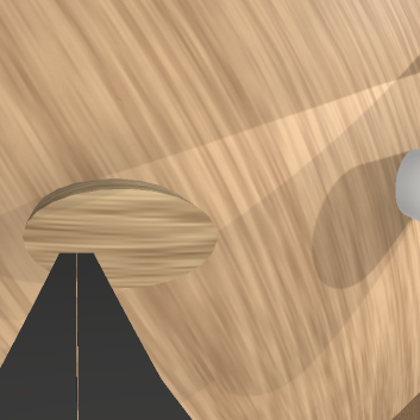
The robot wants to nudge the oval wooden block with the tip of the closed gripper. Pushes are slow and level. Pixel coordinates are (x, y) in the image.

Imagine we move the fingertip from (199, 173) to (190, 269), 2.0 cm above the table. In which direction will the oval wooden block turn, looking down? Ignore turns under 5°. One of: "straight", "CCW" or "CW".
CW
